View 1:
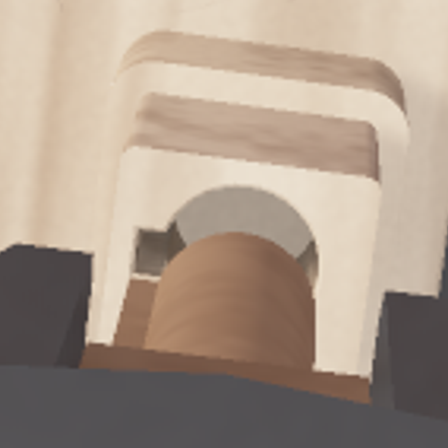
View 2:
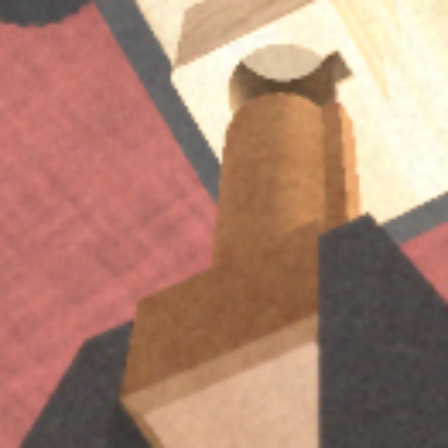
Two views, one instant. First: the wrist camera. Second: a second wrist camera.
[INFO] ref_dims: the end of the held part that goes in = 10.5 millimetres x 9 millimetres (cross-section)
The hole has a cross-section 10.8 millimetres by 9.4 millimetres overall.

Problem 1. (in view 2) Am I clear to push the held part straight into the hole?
Yes. It's lined up and straight, so guide it straight in.

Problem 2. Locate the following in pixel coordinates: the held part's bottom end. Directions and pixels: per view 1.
(234, 312)

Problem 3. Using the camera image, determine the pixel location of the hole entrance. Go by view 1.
(239, 265)

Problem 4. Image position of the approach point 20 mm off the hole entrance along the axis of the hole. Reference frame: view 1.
(227, 357)

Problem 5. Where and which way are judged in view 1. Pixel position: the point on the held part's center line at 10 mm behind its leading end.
(228, 361)

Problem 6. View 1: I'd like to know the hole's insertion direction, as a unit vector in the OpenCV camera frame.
[-0.03, -0.21, 0.98]

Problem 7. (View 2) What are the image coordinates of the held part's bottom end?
(280, 144)

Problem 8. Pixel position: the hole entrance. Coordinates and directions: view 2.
(281, 94)

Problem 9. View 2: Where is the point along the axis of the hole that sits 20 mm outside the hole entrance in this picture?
(279, 188)

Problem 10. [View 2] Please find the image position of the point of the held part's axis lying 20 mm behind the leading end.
(278, 253)

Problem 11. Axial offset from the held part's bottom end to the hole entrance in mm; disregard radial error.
11.0 mm

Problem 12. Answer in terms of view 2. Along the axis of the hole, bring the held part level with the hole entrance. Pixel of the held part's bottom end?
(281, 95)

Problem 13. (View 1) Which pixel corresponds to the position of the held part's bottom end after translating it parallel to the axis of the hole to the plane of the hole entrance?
(240, 264)
